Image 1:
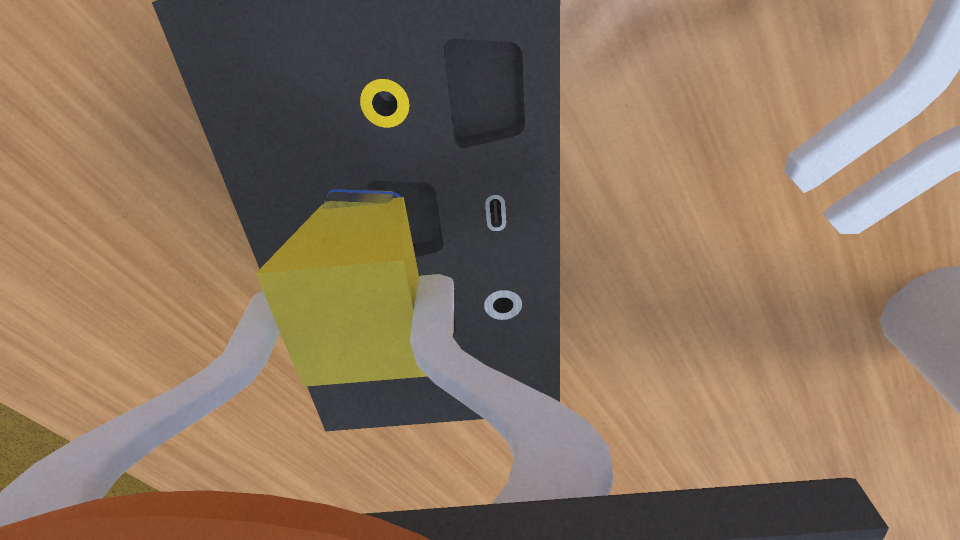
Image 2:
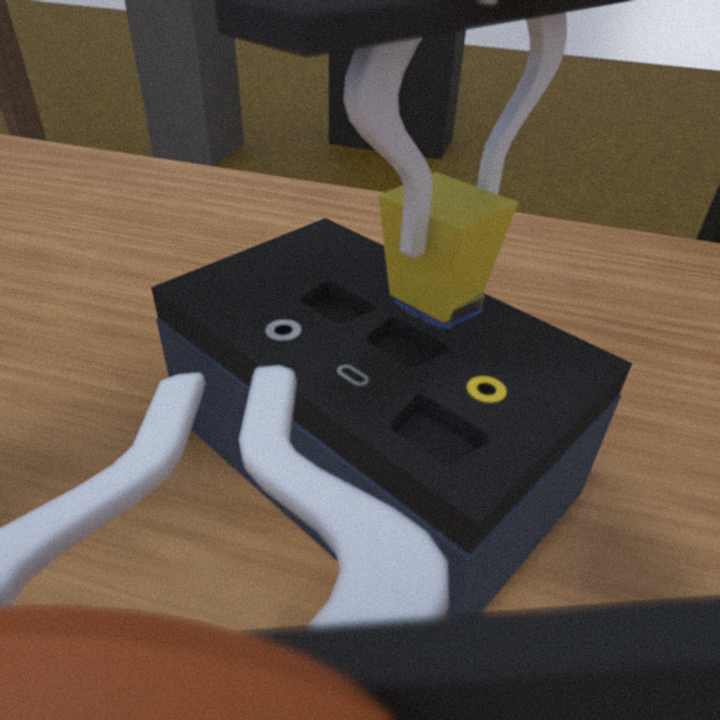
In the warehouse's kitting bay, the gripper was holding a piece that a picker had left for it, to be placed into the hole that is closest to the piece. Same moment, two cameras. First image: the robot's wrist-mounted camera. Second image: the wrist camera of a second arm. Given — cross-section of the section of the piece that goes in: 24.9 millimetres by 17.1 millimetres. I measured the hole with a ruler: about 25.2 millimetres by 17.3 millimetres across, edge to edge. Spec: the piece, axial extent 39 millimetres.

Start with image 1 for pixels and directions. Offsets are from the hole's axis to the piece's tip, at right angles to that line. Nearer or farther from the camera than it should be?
nearer

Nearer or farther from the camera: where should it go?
farther

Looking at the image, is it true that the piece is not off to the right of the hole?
Yes

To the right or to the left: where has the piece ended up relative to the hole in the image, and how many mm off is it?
To the left, 8 mm

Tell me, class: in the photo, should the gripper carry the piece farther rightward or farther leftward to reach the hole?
It should carry it farther rightward.
